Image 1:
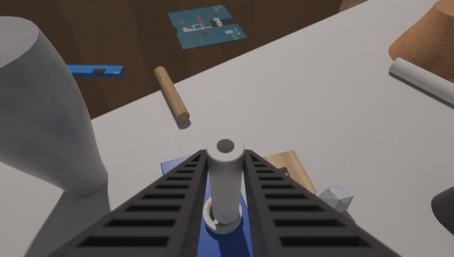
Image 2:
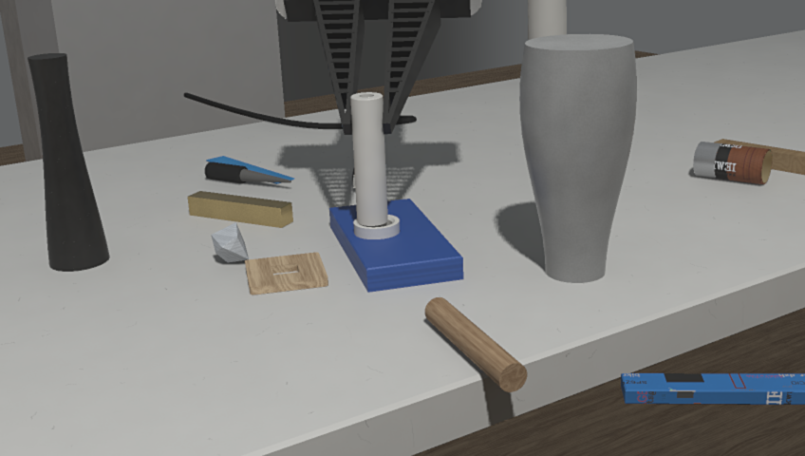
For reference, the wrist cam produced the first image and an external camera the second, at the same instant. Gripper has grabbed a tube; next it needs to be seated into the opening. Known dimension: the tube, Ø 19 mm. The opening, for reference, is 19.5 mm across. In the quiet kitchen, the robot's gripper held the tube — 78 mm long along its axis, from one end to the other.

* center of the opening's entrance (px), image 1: (222, 210)
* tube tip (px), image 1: (225, 210)
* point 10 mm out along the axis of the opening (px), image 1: (222, 205)
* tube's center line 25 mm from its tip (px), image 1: (225, 195)
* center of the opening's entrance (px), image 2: (376, 221)
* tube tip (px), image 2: (372, 220)
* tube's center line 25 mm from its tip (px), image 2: (370, 182)
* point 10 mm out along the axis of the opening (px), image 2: (375, 205)
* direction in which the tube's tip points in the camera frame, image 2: [0.04, 0.94, 0.35]
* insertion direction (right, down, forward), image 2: [0.04, 0.94, 0.33]
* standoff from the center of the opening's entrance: 0 mm
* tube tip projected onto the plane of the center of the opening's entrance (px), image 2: (372, 221)
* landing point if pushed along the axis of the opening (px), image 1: (225, 211)
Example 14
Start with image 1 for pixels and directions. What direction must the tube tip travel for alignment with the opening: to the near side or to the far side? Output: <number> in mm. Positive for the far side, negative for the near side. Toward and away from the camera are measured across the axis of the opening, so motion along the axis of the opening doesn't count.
0
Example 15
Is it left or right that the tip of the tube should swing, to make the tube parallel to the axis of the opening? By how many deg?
1 deg left
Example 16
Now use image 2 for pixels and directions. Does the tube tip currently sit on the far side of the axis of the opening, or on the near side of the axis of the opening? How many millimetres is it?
0 mm
